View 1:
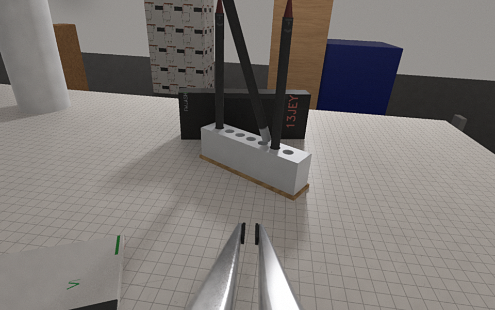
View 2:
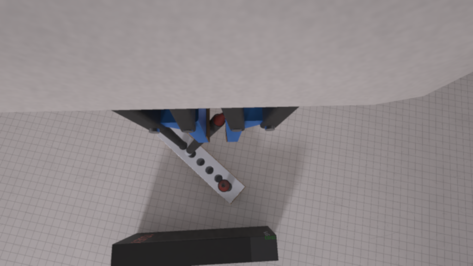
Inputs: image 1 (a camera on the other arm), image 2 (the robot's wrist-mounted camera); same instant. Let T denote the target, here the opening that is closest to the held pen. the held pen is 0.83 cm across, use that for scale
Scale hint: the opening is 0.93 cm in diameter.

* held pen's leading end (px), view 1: (267, 141)
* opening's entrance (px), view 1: (262, 143)
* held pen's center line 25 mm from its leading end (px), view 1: (260, 116)
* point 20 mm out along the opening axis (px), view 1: (264, 122)
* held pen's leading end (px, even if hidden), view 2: (188, 152)
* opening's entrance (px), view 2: (191, 153)
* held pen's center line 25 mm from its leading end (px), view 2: (191, 148)
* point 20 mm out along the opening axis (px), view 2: (188, 150)
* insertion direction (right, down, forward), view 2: [-0.01, 0.23, 0.97]
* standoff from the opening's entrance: 3 mm
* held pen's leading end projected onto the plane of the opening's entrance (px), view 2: (188, 152)
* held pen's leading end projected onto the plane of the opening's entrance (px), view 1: (266, 143)

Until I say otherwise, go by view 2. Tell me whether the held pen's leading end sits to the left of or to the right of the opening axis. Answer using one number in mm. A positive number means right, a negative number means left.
-4

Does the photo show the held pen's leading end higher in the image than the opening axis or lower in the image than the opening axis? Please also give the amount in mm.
1 mm higher

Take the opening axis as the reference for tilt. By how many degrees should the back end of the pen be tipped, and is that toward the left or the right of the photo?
19°, toward the left.

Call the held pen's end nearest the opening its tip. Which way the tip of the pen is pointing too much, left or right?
It points too much to the left.

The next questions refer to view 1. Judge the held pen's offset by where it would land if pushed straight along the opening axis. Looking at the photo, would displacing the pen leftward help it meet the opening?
Yes

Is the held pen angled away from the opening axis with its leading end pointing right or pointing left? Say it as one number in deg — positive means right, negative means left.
18

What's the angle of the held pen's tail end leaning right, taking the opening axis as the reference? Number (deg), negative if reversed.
-18

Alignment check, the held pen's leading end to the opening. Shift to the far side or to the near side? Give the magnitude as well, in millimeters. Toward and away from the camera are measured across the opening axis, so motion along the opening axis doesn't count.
1 mm to the far side
